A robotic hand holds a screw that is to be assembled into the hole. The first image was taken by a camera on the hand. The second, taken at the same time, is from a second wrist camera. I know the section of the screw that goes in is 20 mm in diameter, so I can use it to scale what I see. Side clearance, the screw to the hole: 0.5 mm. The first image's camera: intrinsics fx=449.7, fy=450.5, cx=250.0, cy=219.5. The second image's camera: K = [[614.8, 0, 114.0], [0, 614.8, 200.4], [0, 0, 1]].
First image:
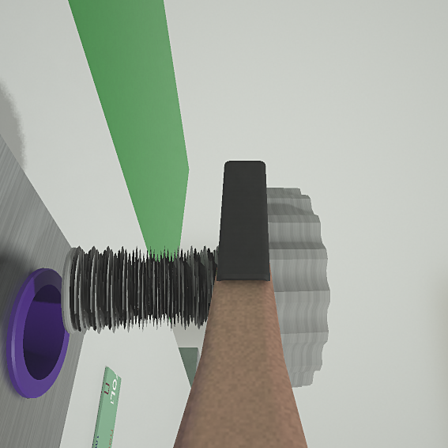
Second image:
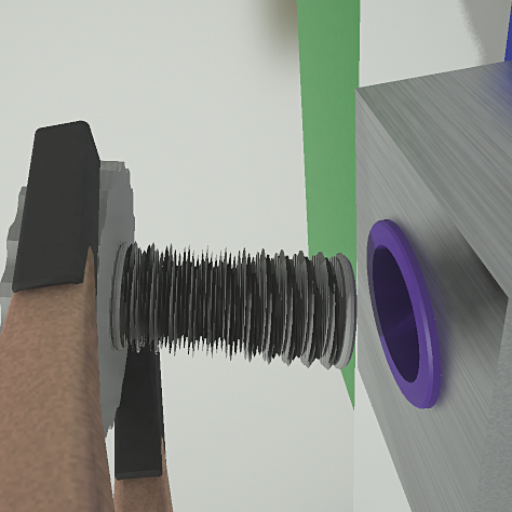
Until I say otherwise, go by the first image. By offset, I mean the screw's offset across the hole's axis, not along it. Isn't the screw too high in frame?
Yes

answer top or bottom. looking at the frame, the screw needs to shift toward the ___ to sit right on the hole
bottom

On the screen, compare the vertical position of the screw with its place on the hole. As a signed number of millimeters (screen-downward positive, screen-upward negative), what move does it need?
+9.1 mm

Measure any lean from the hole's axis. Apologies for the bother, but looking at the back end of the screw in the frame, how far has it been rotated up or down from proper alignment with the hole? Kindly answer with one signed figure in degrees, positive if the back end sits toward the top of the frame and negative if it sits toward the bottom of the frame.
+2°

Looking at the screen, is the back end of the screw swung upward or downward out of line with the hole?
upward

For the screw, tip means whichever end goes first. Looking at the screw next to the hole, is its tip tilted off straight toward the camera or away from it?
Its tip is tilted off toward the camera.

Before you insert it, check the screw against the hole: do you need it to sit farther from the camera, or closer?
Farther

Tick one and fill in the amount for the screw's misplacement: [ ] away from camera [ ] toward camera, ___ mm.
Toward camera, 2.4 mm

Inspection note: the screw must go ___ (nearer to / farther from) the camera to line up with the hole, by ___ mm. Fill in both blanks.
Farther from, 2.4 mm
